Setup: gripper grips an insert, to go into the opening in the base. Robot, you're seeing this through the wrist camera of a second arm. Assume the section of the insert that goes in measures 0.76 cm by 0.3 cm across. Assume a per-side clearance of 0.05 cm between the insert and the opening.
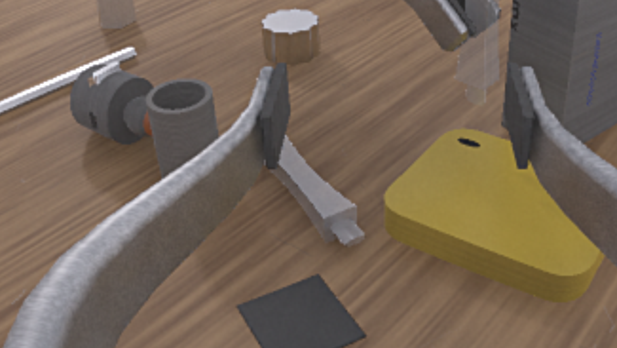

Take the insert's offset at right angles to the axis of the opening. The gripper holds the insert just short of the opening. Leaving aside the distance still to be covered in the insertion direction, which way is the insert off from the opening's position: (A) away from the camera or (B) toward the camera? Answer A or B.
A

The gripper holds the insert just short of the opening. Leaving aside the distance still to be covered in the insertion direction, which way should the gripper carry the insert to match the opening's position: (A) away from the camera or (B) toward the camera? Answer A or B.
B

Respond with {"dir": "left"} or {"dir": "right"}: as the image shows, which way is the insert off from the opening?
{"dir": "right"}

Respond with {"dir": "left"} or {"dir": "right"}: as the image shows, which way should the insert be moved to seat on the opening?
{"dir": "left"}

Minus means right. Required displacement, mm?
1.3 mm
